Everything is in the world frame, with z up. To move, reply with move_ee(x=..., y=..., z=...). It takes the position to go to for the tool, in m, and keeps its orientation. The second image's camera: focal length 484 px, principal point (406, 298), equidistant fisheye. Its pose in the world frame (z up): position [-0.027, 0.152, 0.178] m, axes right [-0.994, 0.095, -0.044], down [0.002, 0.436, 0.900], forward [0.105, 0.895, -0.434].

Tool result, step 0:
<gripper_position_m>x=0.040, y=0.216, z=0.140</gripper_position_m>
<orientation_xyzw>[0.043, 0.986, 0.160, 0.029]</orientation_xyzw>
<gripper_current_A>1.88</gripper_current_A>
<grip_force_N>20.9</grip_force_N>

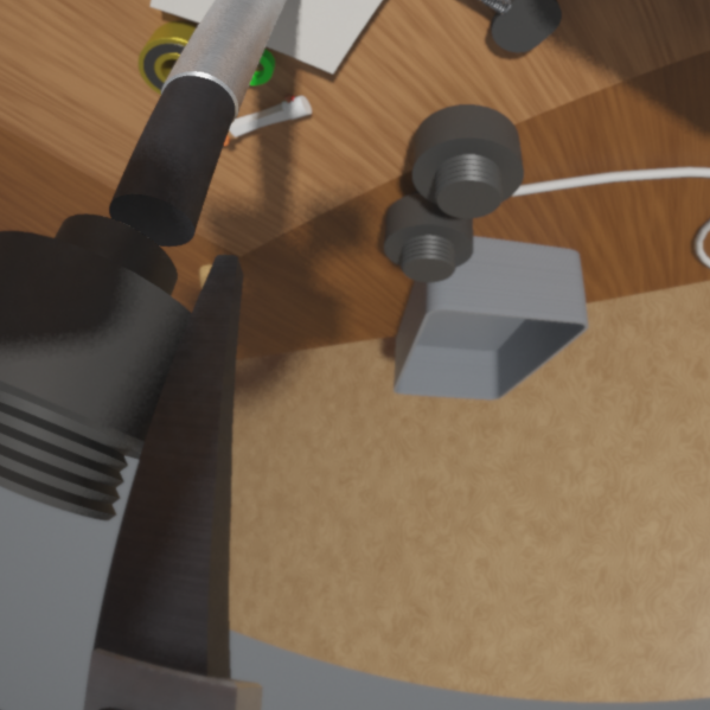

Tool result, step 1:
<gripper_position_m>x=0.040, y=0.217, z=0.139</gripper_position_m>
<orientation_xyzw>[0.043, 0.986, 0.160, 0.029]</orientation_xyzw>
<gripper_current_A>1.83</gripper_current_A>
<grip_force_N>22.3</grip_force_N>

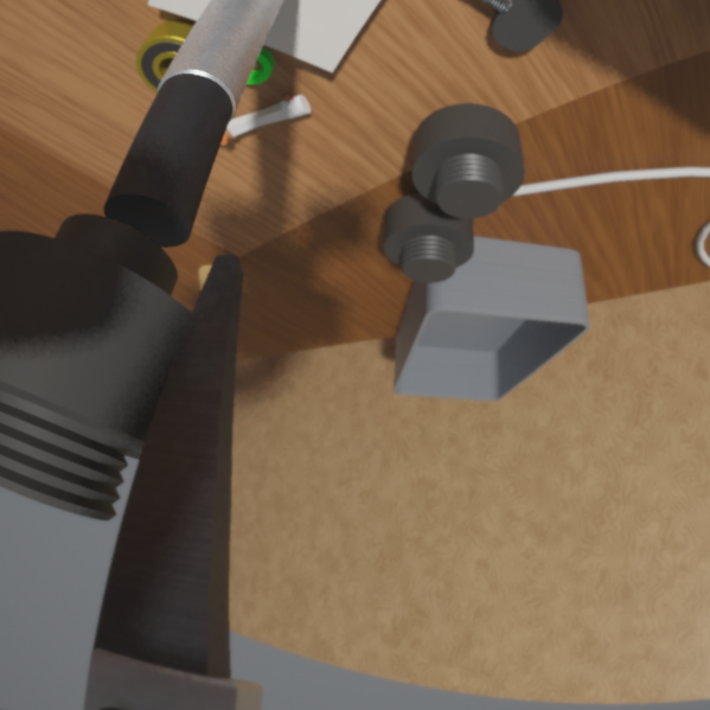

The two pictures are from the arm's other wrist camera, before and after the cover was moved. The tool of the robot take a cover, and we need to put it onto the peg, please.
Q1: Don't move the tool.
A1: move_ee(x=0.040, y=0.217, z=0.139)
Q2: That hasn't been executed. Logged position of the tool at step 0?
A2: x=0.040, y=0.216, z=0.140
